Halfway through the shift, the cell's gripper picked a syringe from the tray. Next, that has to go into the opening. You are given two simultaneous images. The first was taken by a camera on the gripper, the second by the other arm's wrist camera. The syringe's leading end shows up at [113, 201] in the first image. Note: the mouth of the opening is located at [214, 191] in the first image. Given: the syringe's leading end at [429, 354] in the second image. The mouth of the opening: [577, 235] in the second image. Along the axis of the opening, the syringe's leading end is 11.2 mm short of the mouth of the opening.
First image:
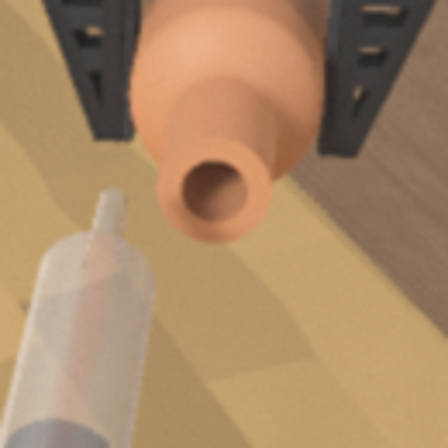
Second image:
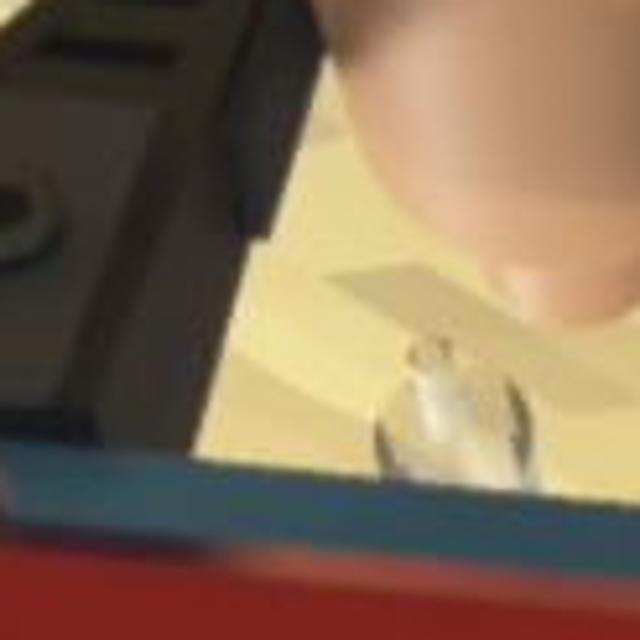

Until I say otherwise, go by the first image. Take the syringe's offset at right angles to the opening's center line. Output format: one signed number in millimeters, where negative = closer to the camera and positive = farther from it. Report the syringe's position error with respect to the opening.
-3

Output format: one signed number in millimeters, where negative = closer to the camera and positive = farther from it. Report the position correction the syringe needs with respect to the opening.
3

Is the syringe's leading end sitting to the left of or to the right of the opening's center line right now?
Left

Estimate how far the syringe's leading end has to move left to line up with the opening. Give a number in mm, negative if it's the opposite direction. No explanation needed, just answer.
-10

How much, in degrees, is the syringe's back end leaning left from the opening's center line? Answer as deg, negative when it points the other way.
-0.1
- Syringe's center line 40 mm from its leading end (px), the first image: [65, 439]
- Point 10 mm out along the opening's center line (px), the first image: [207, 240]
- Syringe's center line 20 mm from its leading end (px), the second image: [460, 458]
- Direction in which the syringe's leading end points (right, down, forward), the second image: [0.02, -0.45, -0.90]
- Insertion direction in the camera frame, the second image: [0.03, -0.44, -0.90]
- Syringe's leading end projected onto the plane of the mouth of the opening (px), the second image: [408, 285]
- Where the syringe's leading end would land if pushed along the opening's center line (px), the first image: [124, 146]

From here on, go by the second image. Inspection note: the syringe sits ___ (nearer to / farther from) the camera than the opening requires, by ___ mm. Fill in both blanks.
Nearer to, 1 mm
